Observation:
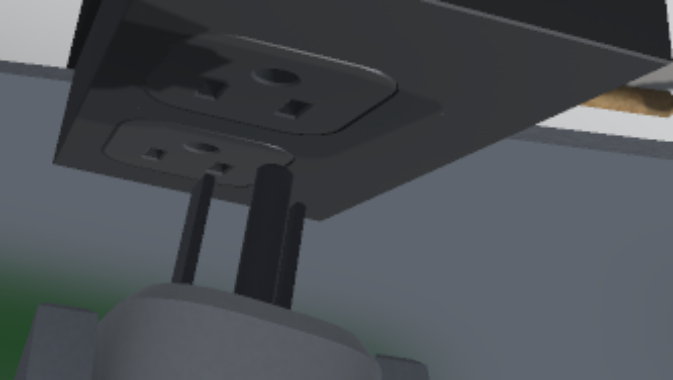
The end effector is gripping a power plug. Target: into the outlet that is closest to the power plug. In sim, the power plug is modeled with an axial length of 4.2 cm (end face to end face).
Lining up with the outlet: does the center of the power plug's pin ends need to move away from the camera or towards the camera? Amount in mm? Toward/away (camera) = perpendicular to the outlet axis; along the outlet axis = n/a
away, 5 mm
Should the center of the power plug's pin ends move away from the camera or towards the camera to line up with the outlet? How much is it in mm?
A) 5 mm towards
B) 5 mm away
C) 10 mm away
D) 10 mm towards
B
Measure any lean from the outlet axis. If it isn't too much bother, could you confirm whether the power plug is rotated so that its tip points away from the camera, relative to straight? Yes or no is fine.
Yes
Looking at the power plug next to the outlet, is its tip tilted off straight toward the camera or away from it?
Its tip is tilted off away from the camera.
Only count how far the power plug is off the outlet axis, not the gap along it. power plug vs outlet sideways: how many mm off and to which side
1 mm, right
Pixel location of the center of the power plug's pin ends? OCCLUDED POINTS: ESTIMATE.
(261, 183)
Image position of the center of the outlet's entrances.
(263, 90)
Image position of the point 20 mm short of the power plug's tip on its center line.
(231, 348)
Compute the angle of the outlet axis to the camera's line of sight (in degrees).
71 degrees
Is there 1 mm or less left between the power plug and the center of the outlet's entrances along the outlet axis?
no
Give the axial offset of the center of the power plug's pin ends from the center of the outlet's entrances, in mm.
14 mm
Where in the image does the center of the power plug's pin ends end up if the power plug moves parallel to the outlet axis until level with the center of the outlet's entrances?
(273, 79)
